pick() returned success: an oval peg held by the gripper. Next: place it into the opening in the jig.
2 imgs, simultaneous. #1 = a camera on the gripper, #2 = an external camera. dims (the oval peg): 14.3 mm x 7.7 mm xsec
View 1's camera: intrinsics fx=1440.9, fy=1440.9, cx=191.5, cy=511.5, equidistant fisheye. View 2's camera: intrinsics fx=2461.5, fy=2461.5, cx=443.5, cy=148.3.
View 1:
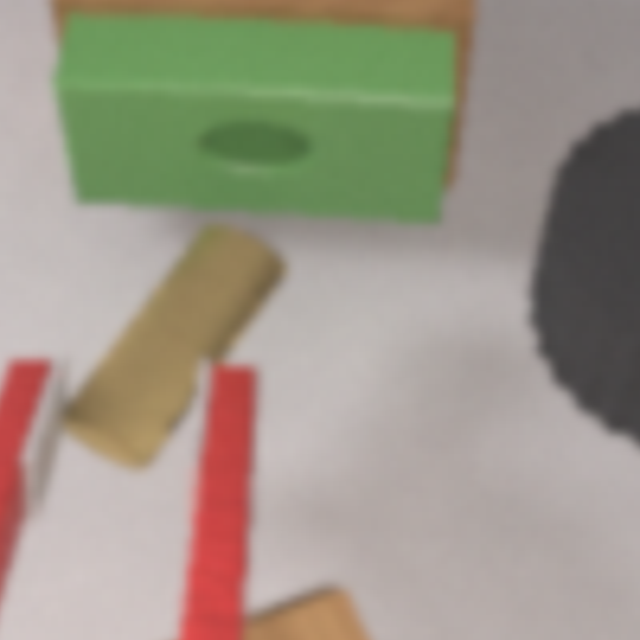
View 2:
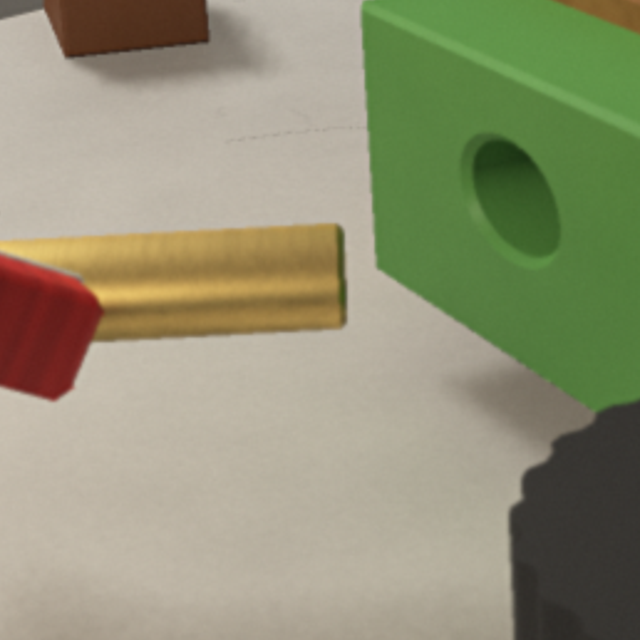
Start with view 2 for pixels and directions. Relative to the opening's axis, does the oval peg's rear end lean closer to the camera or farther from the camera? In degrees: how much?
23 degrees farther

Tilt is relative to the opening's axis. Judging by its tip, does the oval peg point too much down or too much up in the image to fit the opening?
down

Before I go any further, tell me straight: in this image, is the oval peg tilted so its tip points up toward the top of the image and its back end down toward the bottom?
No

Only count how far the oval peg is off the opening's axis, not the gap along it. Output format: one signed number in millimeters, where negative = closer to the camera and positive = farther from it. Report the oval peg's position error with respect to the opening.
1.1

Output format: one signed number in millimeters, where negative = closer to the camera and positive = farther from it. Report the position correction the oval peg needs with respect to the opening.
-1.1

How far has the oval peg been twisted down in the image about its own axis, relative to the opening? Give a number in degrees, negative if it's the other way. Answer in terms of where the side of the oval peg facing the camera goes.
2

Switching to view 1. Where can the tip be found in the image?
(247, 247)

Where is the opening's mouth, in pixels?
(255, 148)

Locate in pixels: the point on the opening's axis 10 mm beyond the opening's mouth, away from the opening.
(249, 200)

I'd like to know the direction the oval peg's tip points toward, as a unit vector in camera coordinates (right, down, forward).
[0.52, -0.76, 0.38]

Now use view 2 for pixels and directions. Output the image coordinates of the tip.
(345, 274)

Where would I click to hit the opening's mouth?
(508, 200)

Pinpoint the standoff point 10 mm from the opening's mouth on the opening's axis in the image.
(404, 222)

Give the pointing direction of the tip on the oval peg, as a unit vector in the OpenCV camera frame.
[1.00, -0.05, 0.03]

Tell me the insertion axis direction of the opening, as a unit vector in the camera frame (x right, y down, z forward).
[0.89, -0.18, 0.43]

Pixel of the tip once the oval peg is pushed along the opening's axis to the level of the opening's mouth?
(510, 238)

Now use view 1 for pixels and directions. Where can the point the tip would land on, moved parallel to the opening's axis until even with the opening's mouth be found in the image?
(257, 164)

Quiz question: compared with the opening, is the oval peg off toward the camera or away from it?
Away from it

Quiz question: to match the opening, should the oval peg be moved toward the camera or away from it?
Toward it
